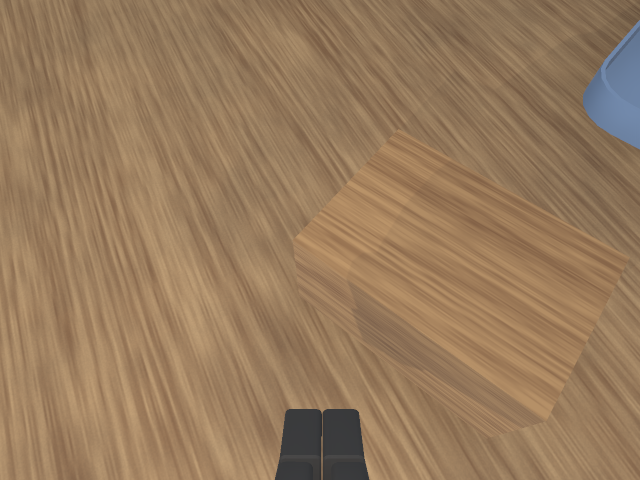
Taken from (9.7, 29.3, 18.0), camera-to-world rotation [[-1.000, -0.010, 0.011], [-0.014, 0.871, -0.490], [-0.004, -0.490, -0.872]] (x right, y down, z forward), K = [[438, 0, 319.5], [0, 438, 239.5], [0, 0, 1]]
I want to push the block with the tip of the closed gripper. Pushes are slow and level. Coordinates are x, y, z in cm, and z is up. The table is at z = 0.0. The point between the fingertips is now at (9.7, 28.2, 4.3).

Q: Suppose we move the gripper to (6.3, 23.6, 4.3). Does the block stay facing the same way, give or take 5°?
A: Yes.

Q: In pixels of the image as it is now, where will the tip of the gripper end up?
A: (424, 293)

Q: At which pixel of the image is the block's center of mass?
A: (441, 279)
